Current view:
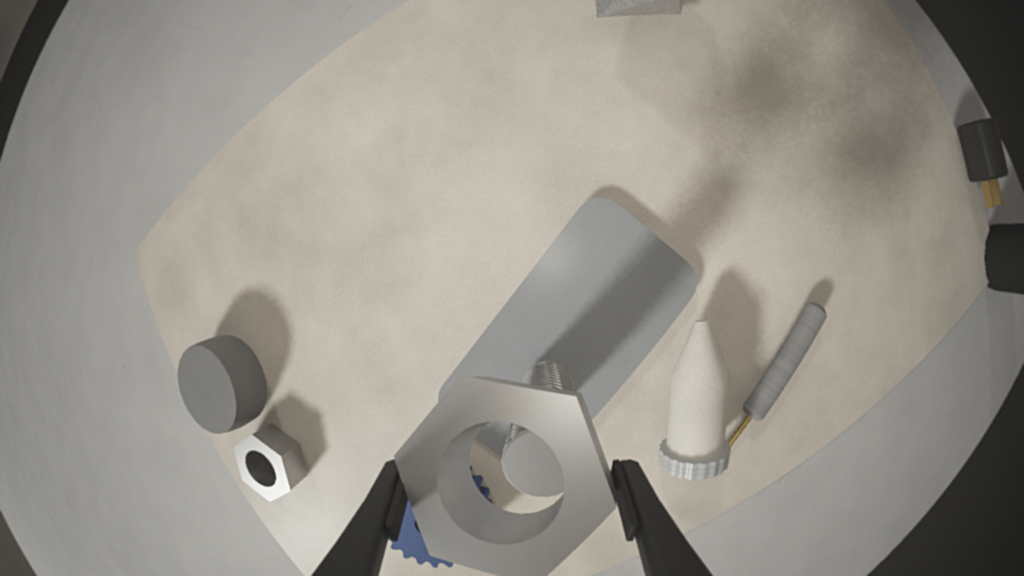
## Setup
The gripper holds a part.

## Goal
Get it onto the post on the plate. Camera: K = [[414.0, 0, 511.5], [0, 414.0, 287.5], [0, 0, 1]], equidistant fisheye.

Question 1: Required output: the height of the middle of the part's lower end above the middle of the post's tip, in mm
15.4

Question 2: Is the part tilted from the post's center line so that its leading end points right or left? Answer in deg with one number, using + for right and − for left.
8

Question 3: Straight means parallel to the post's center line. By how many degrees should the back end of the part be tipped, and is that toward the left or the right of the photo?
8°, toward the right.

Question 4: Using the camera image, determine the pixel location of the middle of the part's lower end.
(520, 464)

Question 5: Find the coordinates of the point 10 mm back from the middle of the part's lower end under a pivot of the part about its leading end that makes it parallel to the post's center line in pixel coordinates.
(514, 491)

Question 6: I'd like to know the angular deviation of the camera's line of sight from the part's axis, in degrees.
16

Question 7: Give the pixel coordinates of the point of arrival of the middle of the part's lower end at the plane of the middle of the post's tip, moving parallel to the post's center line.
(526, 432)

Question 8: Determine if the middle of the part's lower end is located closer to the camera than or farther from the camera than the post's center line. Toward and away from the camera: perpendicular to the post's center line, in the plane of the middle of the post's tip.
Closer

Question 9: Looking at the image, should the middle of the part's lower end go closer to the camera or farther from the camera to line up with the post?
Farther

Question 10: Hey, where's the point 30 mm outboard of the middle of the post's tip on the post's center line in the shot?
(534, 545)

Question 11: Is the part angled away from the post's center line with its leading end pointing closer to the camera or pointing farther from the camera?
Farther

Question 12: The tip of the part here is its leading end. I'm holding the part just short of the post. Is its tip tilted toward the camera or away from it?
Away from the camera.

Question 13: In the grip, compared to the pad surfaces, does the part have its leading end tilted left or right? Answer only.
Right

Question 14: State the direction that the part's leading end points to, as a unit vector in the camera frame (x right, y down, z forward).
[0.22, 0.22, 0.95]

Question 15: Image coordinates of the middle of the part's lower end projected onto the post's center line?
(538, 500)

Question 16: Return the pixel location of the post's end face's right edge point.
(580, 469)

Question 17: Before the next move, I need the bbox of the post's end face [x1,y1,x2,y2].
[503, 430, 580, 496]

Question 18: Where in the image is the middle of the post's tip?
(542, 465)

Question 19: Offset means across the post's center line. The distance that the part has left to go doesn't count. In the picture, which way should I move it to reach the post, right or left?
right
